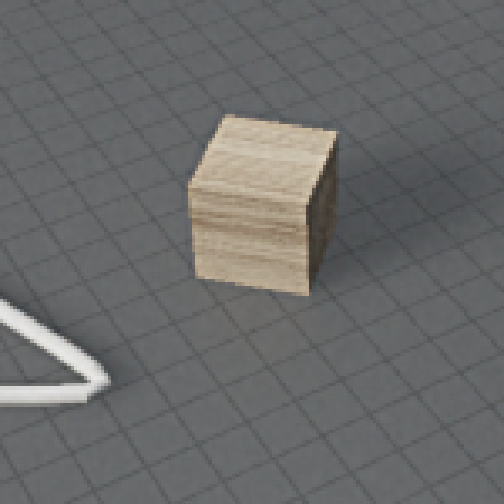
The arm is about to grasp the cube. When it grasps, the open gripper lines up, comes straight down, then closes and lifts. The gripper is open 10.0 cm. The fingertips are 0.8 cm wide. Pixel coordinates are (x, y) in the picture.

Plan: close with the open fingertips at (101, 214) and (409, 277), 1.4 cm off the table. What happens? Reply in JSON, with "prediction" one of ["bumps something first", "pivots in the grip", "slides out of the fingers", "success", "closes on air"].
{"prediction": "success"}
